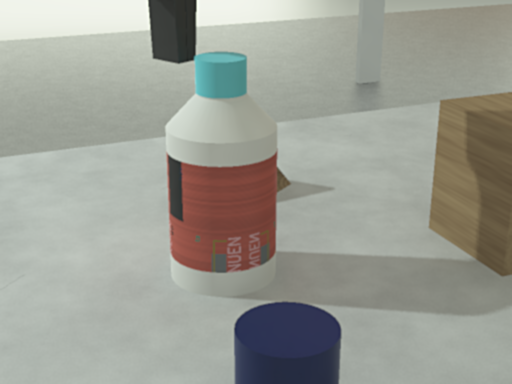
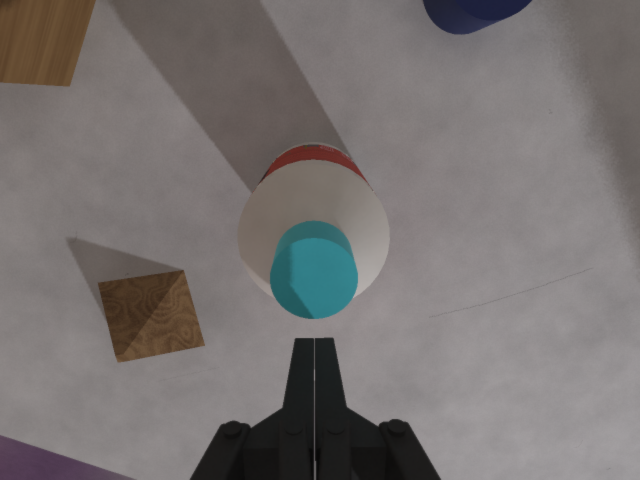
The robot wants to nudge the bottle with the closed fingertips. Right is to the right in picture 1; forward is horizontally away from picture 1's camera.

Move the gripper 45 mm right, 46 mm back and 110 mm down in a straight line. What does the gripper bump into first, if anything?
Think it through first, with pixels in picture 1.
Path of the gripper's tip: (174, 59) to (253, 272)
Height above the table: 122 mm to 11 mm
After 19 mm, a finger hits the bottle at (200, 93).
Answer: The bottle
